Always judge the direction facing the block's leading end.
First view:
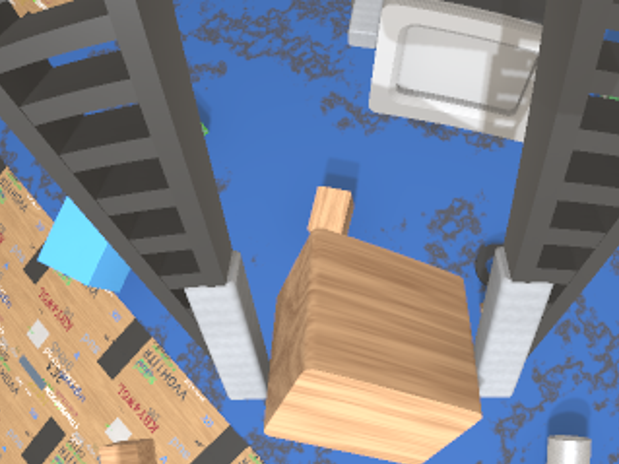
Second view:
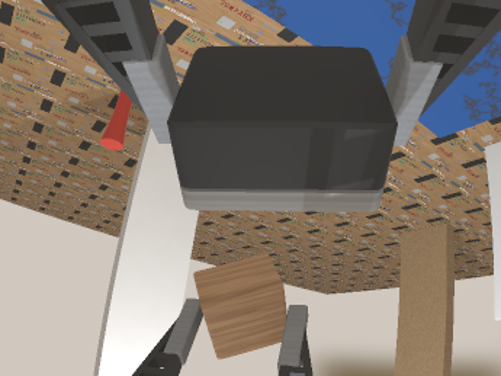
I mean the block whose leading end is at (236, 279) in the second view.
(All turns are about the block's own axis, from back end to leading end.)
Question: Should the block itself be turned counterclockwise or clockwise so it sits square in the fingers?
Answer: clockwise
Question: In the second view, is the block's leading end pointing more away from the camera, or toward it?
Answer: toward
